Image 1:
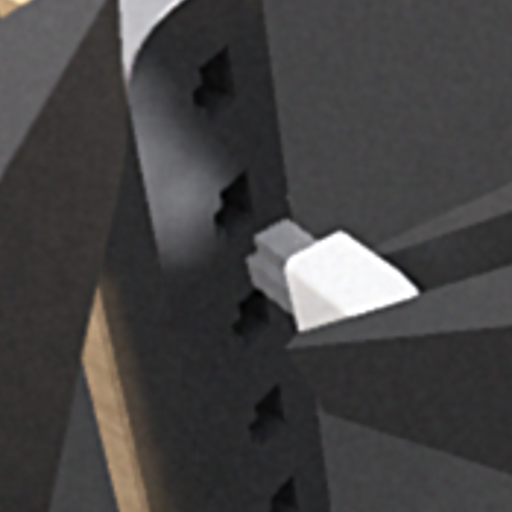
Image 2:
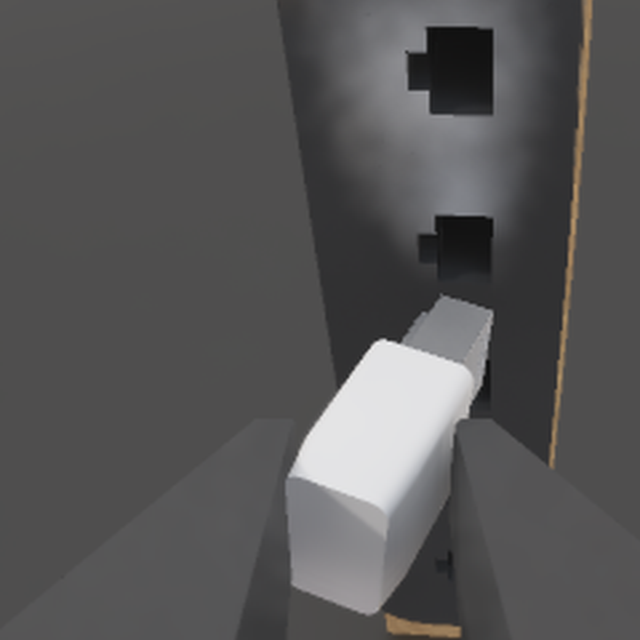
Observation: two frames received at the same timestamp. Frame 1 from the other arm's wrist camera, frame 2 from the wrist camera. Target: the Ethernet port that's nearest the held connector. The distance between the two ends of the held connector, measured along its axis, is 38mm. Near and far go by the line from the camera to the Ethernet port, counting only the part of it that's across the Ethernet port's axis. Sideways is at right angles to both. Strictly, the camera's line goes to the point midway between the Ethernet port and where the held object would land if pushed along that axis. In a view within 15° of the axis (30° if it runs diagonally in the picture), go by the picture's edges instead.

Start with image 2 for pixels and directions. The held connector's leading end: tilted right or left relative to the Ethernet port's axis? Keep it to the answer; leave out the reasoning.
Right
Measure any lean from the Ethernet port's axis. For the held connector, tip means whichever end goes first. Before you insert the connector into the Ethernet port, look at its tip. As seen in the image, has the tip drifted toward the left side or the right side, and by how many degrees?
The right side, 17 degrees
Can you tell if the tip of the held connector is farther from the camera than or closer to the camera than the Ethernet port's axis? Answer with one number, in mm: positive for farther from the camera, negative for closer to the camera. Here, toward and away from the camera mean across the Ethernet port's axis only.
+7.8
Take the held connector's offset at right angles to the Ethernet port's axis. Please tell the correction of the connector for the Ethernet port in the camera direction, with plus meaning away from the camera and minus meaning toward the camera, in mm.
-7.8 mm
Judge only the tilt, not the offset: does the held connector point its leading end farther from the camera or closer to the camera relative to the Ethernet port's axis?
Farther
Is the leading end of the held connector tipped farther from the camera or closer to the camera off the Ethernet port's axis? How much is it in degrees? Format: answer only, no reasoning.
Farther, 14°
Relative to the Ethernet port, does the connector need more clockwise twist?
No.
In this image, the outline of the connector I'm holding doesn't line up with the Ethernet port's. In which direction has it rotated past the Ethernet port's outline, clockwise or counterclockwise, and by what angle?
Clockwise, 4°.
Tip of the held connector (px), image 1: (276, 256)
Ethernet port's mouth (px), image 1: (236, 205)
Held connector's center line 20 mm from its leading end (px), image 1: (340, 304)
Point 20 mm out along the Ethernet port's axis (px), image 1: (329, 255)
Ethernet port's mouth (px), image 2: (464, 250)
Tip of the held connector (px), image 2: (462, 339)
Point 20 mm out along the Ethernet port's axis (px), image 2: (452, 381)
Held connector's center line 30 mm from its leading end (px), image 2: (363, 498)
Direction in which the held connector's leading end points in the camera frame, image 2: [0.40, -0.57, 0.72]
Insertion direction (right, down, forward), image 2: [0.12, -0.79, 0.60]
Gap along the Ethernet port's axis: 7.6 mm
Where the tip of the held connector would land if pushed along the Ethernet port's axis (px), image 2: (467, 293)
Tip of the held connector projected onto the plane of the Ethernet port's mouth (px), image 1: (243, 237)
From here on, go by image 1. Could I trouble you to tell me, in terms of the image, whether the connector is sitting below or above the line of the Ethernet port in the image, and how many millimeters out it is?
Below, 4.2 mm
